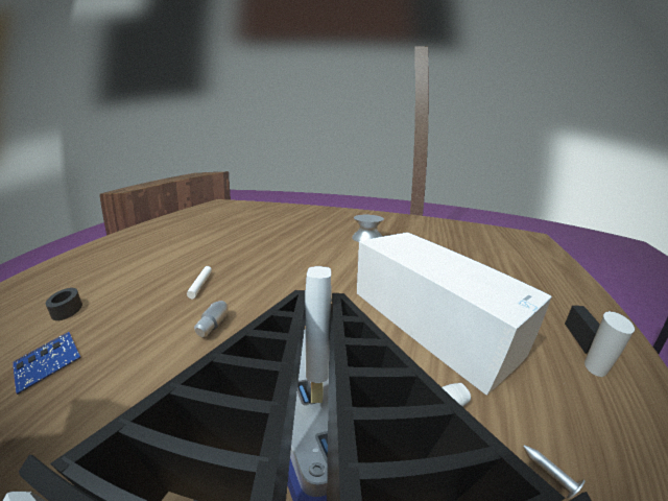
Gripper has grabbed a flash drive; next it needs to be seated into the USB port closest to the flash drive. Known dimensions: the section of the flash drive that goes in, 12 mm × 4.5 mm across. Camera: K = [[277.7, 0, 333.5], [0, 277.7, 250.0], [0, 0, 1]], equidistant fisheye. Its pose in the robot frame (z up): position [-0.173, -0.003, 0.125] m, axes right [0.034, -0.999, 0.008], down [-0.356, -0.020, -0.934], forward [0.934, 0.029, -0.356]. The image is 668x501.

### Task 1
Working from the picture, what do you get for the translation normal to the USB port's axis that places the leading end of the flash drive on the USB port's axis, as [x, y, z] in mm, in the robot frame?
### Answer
[4.5, 5.1, 0.2]
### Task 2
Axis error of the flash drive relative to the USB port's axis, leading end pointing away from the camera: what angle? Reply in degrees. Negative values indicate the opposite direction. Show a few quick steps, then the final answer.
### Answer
If it were straight, the flash drive would be seen about 41° from end-on
It's seen about 51° from end-on
Its rear end leans 51 - 41 = 10° away from the camera, so its leading end points toward the camera
Answer: -10
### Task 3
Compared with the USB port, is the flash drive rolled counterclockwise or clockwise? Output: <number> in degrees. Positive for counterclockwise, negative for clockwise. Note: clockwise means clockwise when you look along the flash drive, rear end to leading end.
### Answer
-20
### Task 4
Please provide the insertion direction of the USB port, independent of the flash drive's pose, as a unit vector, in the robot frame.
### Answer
[-0.03, 0.07, -1.00]
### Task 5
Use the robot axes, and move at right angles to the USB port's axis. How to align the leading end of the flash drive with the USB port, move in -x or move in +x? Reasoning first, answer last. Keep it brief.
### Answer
Move right ≈ -4.8 mm, along [0.06, -1.00, -0.07]
Move away from the camera ≈ 4.8 mm, along [1.00, 0.06, -0.03]
x: -4.8 × 0.06 + 4.8 × 1.0 = 4.5 mm
Answer: +x
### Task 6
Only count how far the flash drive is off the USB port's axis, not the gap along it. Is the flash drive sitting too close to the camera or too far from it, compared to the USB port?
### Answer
Too close
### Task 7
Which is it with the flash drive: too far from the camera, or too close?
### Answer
Too close to the camera, 4.8 mm.
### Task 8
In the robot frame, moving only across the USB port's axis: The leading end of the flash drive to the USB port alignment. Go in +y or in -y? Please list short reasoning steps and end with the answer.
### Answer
Move right ≈ -4.8 mm, along [0.06, -1.00, -0.07]
Move away from the camera ≈ 4.8 mm, along [1.00, 0.06, -0.03]
y: -4.8 × -1.0 + 4.8 × 0.06 = 5.1 mm
Answer: +y
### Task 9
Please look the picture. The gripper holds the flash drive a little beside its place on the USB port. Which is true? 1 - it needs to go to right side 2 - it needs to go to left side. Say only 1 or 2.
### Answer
2
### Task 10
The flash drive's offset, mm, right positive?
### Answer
4.8 mm
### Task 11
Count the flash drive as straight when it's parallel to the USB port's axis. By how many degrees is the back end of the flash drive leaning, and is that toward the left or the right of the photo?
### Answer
2°, toward the left.
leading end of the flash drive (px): (317, 394)
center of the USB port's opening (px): (305, 391)
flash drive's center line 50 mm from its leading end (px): (319, 276)
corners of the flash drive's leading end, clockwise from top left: (312, 385), (323, 385), (322, 403), (311, 403)
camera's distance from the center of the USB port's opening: 12.4 cm
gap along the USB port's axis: 4.5 mm
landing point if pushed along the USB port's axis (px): (316, 400)
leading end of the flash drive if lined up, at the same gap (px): (306, 385)
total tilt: 11 degrees
